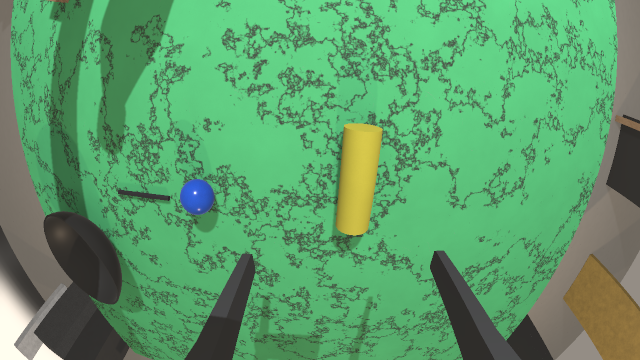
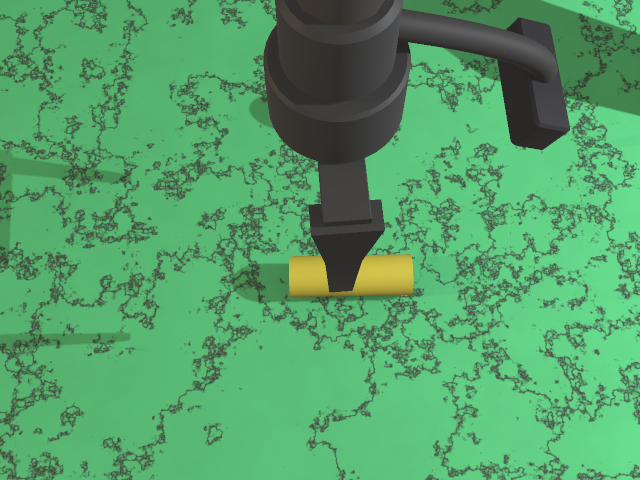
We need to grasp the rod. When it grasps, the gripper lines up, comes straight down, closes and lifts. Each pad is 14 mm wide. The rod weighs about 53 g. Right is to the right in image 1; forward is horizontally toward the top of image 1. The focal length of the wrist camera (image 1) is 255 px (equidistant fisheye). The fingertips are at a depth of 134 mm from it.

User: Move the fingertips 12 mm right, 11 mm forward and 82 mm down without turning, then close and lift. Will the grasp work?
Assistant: Yes.
